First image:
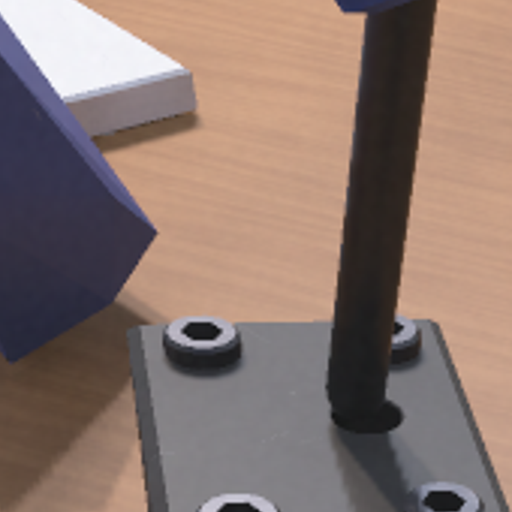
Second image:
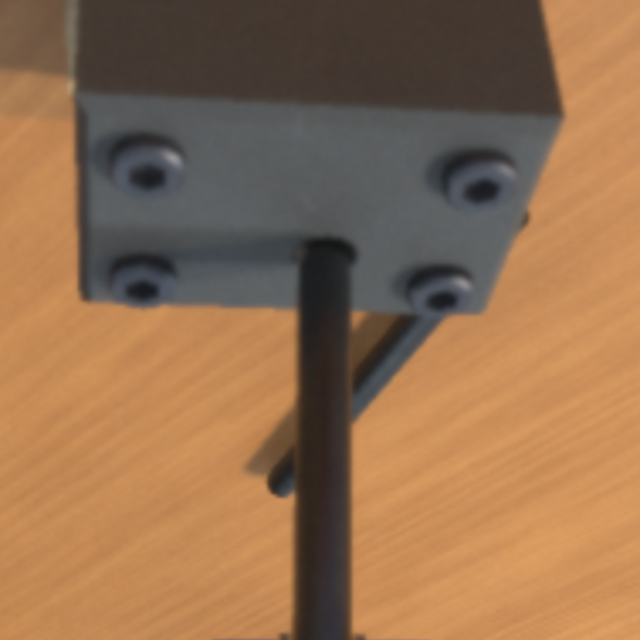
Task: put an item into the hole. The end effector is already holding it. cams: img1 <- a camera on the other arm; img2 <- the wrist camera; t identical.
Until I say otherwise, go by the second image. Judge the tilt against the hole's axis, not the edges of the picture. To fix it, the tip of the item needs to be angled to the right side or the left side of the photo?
It needs to be angled to the left side.
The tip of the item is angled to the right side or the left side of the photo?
It is angled to the right side.
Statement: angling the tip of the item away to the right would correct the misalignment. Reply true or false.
false
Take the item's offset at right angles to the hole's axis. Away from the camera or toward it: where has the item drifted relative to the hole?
Toward it
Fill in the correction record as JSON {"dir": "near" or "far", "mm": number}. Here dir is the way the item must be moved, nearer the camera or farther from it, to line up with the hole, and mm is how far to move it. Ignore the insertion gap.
{"dir": "far", "mm": 1}
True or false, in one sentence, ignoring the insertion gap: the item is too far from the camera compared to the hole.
False, it is not too far from the camera.
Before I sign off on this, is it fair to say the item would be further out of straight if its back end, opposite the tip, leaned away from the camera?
Yes
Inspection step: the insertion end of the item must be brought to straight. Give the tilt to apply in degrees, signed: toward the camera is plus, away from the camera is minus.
-6°
